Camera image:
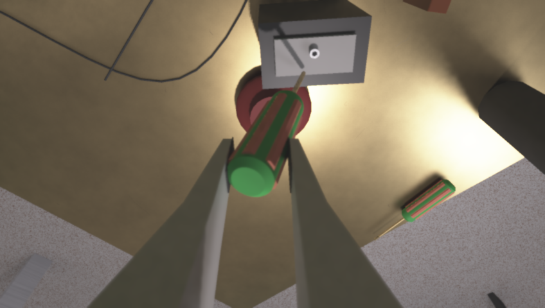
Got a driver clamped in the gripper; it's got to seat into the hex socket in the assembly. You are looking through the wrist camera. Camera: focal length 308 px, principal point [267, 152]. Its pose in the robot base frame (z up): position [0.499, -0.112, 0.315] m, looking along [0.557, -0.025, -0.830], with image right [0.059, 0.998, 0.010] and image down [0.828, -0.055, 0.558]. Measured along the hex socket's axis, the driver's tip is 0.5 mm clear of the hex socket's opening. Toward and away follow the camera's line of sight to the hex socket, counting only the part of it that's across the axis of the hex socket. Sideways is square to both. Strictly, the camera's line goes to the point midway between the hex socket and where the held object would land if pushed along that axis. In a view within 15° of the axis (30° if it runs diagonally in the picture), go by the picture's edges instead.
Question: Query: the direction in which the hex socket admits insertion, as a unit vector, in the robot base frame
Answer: [0.00, 0.00, -1.00]

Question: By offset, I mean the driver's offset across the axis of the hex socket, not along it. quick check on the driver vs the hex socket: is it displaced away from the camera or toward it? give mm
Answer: away from the camera, 9.9 mm

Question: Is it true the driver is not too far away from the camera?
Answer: No

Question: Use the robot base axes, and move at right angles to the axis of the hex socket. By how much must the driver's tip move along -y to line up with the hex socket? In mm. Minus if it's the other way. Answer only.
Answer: -7.7

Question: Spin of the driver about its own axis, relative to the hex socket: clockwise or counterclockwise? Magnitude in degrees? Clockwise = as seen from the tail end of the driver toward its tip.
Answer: Unclear from this view: probably between 43° clockwise and 9° counterclockwise. I'd look again from closer, or from another side.

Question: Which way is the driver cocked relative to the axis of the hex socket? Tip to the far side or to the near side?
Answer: far side

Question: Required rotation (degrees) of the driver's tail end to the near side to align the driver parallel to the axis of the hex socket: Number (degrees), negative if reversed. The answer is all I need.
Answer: -7
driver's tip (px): [303, 73]
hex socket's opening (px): [314, 53]
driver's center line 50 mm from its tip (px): [290, 99]
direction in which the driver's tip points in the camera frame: [0.26, -0.53, 0.81]
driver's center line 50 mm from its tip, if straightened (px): [312, 101]
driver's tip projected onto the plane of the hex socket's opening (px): [303, 72]
